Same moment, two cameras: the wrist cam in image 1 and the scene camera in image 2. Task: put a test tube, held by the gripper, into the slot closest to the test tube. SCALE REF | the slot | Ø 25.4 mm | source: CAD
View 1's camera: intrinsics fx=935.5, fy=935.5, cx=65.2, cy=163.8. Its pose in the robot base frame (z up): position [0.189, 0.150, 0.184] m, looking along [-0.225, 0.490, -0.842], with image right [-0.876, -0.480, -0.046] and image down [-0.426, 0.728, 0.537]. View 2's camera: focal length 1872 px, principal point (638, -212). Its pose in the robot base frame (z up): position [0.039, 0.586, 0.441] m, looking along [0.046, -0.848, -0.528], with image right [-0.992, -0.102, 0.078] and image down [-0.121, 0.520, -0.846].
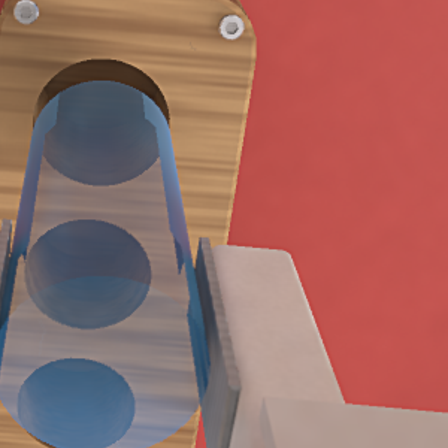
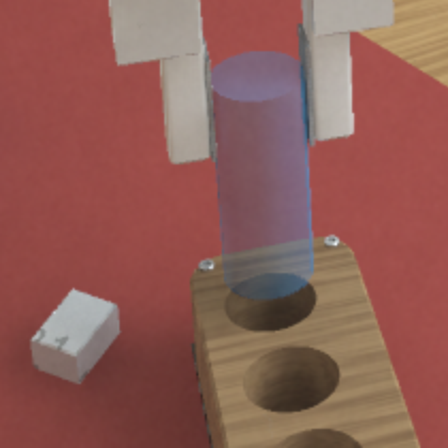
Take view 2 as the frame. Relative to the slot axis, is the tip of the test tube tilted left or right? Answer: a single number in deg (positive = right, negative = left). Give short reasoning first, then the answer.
Tip at (269, 273)
50 mm back along its center line: (259, 122)
If it were straight, that would be at (259, 122)
The difference has a component of 0.1 px right
At about 3.83 px/mm, that's 0.1 / 3.83 = 0.0 mm
Its back end leans asin(0.0 / 50) = 0° that way
Answer: 0

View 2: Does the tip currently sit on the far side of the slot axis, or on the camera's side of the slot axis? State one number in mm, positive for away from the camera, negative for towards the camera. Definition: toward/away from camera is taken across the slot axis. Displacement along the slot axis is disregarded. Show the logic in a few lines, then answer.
View 2: tip at (269, 273), slot at (270, 301)
View 1: tip at (101, 144), slot at (101, 124)
Let g be the gap along the axis, d the offset away from view 2's camera, and s the offset to the right in view 2
s ≈ 0.0 mm
In view 2 it looks 7.5 mm out along the axis: 0.78 g + 0.63 d = 7.5
In view 1 it looks 3.6 mm out along the axis: 0.37 g - 0.91 d + 0.19 s = 3.6
Solving: g = 9.6 mm, d = 0.0 mm
Answer: 0.0

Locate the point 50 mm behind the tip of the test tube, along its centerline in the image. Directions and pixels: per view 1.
(100, 298)

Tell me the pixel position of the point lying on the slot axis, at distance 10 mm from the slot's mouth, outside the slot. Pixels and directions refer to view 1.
(101, 145)

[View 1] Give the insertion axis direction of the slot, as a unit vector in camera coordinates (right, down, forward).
[0.04, -0.41, 0.91]

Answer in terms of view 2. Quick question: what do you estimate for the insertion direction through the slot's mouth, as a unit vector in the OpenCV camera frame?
[-0.03, 0.91, 0.41]

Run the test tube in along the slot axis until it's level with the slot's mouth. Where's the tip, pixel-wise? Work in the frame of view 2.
(270, 301)

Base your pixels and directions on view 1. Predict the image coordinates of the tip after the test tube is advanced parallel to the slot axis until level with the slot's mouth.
(101, 124)
